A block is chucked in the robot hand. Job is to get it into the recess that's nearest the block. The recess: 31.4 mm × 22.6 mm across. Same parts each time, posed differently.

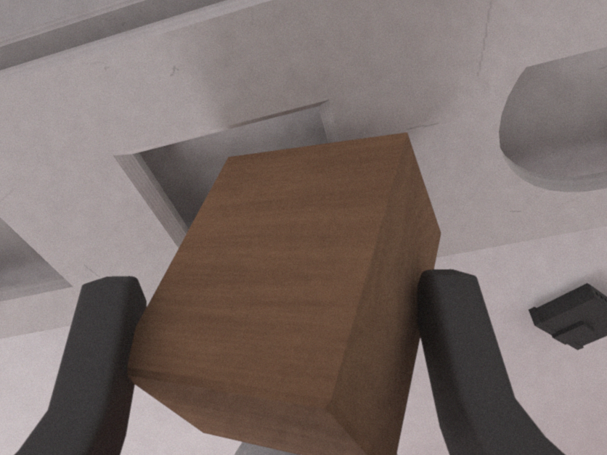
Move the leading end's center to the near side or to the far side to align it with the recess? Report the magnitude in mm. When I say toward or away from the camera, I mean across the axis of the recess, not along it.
far side, 4 mm
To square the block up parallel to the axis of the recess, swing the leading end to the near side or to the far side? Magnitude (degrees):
far side, 6 deg
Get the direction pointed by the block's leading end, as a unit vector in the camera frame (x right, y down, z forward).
[0.31, -0.79, 0.53]

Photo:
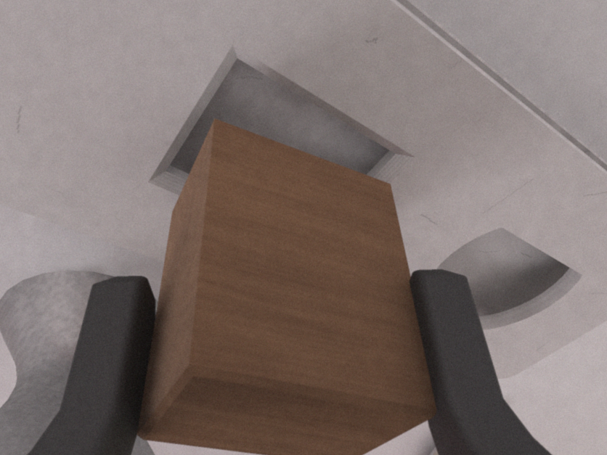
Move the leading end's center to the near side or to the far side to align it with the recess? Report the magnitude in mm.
near side, 2 mm
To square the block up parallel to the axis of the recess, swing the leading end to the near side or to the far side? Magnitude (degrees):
far side, 5 deg
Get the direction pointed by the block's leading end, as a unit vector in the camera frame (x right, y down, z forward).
[-0.03, -0.78, 0.62]

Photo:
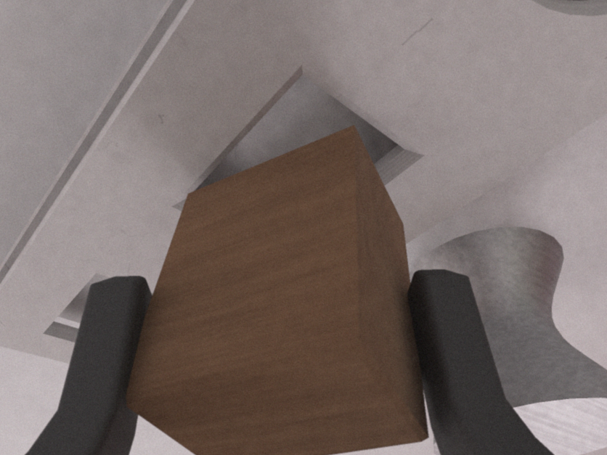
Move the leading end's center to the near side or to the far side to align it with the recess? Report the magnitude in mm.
near side, 1 mm
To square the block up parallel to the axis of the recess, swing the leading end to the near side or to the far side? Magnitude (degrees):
near side, 7 deg
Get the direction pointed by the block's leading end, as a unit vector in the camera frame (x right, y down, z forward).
[0.08, -0.71, 0.70]

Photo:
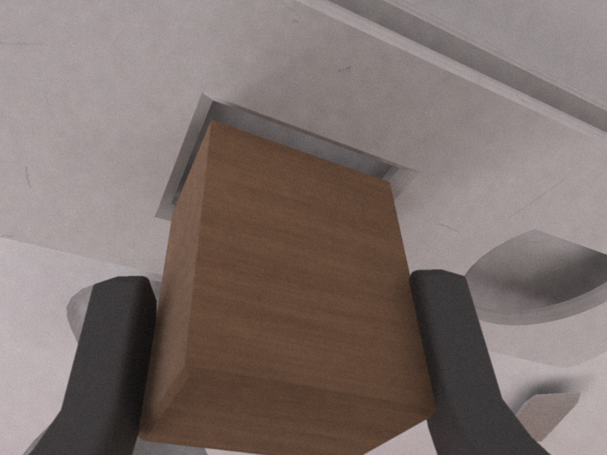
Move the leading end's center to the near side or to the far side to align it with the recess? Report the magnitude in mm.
0 mm
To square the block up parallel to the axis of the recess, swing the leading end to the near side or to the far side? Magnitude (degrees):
0 deg
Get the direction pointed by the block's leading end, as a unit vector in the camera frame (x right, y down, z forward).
[-0.03, -0.78, 0.62]

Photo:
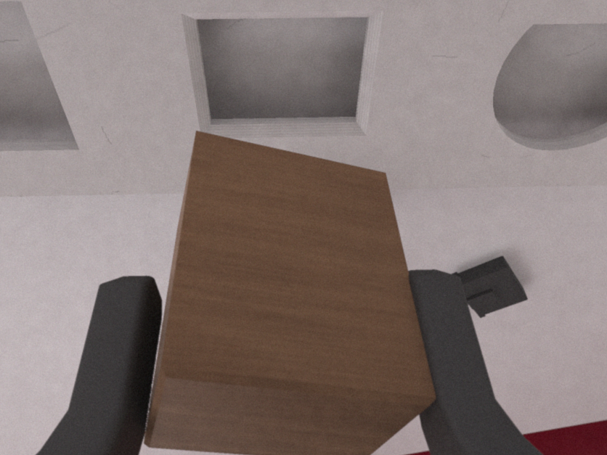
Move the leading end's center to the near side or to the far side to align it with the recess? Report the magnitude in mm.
near side, 4 mm
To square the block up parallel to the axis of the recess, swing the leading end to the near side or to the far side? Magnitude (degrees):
0 deg
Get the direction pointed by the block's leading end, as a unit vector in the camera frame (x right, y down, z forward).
[-0.03, -0.76, 0.65]

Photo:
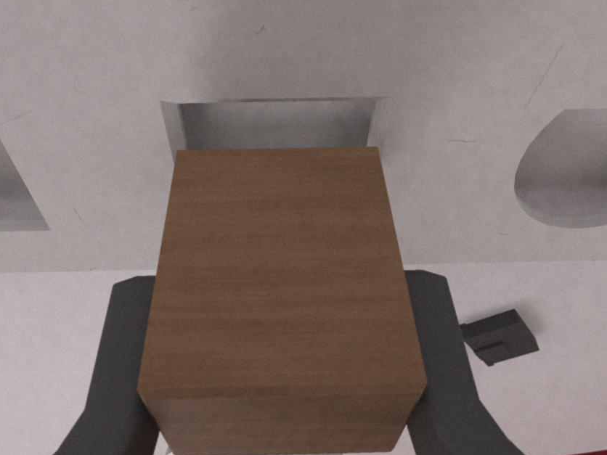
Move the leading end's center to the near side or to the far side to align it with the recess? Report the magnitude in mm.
0 mm
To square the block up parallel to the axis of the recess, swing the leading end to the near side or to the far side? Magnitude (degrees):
0 deg
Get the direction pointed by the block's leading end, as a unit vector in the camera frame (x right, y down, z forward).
[-0.03, -0.78, 0.62]

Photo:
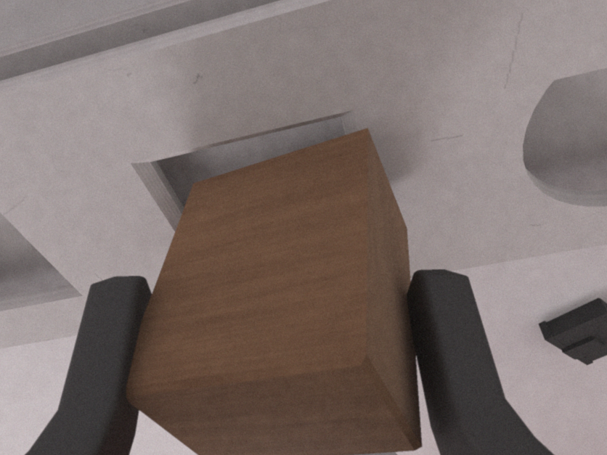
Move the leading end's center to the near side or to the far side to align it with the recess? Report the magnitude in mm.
far side, 1 mm
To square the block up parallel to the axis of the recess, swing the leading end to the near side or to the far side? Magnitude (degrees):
near side, 2 deg
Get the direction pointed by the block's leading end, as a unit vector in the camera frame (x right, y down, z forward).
[0.11, -0.73, 0.68]

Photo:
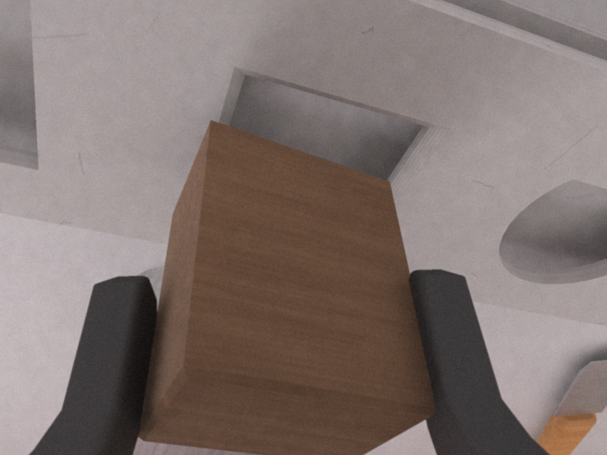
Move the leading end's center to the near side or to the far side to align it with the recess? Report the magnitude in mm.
0 mm
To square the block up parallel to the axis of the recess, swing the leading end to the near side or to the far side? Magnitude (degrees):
0 deg
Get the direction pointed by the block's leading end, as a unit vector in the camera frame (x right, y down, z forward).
[-0.03, -0.78, 0.62]
